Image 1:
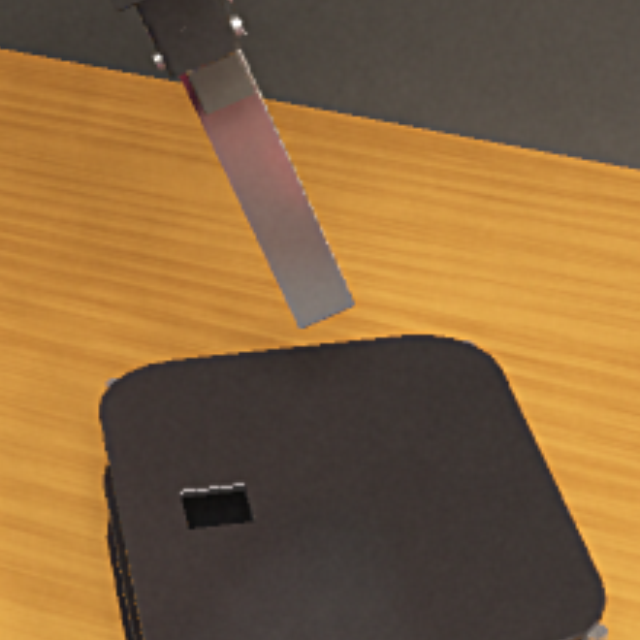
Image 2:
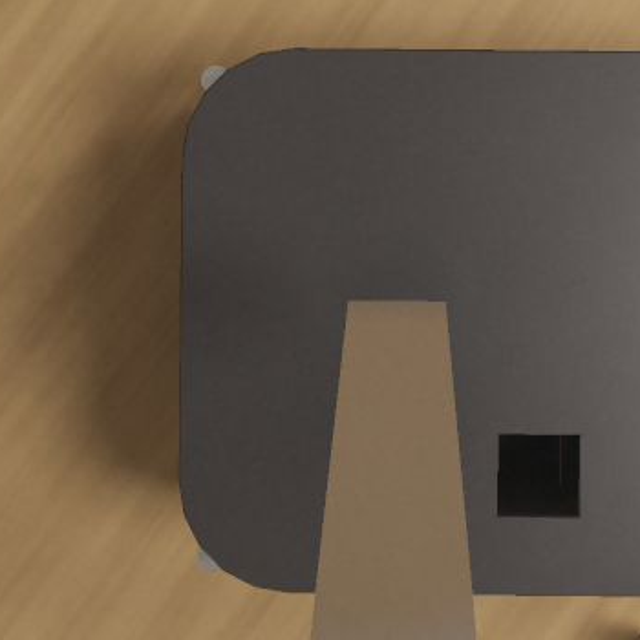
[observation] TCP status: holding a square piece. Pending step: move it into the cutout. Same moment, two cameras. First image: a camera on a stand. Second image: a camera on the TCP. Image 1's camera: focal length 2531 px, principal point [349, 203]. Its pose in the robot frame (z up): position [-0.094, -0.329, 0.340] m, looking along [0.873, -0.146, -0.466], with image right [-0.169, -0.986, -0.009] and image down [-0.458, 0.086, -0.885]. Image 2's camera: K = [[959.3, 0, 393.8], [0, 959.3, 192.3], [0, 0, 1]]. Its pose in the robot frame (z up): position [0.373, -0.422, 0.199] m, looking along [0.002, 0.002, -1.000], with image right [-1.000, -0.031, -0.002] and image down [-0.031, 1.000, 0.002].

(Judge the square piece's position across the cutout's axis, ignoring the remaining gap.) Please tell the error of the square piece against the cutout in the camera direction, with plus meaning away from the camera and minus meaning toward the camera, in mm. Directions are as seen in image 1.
+28.3 mm
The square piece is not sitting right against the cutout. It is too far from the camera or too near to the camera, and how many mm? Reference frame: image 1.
Too far from the camera, by 28.3 mm.
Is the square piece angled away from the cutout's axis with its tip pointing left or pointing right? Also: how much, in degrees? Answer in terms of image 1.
20.5 deg right
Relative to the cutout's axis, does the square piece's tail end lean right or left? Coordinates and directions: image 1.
Left
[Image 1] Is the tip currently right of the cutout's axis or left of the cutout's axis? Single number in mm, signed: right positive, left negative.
23.7
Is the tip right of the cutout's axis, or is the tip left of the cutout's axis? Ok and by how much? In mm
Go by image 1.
23.7 mm right
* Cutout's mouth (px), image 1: [216, 506]
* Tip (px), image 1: [323, 304]
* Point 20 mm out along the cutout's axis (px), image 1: [213, 426]
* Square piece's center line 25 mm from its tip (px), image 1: [280, 212]
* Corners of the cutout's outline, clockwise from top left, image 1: [179, 491], [244, 484], [254, 521], [188, 528]
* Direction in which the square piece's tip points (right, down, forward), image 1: [0.36, 0.79, 0.49]
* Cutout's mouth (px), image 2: [538, 475]
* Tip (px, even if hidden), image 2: [396, 340]
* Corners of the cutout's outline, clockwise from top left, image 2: [498, 434], [579, 435], [579, 517], [497, 516]
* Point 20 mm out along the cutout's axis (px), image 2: [558, 515]
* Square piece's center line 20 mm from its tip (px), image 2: [395, 425]
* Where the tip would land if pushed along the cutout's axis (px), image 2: [396, 311]
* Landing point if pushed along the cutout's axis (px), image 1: [325, 429]
